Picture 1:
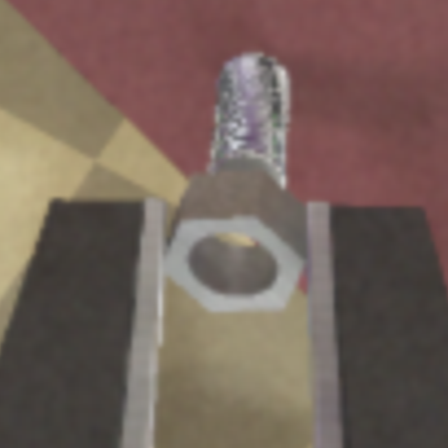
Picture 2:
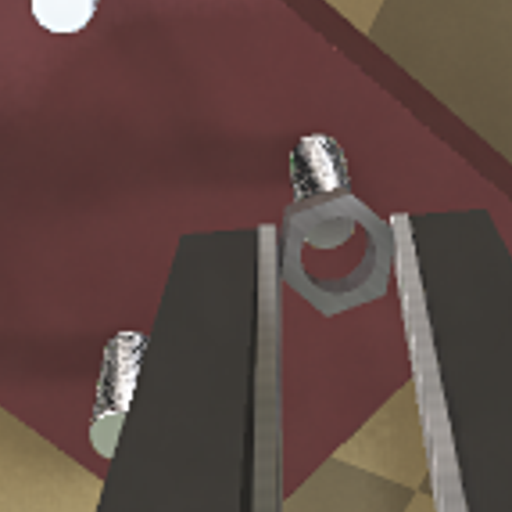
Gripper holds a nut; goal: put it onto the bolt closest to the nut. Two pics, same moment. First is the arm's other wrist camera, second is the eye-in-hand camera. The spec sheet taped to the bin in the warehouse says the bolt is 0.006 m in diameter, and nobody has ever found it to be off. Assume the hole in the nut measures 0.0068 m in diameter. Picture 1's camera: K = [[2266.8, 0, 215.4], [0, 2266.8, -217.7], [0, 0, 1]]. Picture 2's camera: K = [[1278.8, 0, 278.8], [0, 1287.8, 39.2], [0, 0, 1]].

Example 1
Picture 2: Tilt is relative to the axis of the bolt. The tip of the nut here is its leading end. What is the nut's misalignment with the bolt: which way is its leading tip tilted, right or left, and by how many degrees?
Left, 6.4 degrees
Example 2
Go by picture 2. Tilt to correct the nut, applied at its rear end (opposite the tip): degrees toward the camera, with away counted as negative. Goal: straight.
-13.4°
